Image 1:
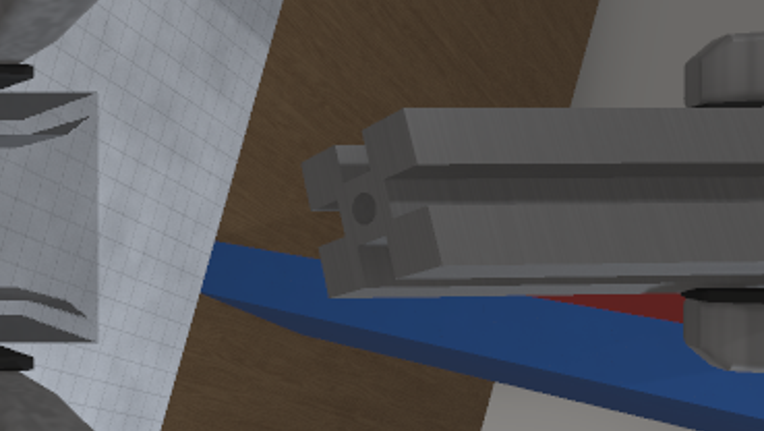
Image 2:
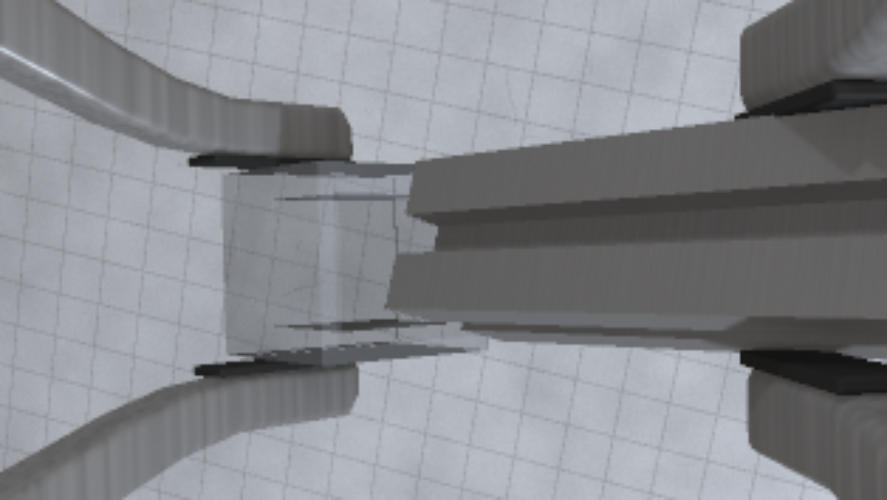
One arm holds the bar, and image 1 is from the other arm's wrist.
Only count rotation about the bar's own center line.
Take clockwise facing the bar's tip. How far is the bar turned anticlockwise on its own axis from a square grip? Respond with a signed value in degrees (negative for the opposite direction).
+16
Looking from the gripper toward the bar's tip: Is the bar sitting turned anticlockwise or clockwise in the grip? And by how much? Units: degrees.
clockwise, 16°
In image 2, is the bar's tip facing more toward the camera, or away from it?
away
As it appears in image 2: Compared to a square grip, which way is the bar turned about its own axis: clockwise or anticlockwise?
clockwise
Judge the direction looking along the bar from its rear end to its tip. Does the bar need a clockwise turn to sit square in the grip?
no
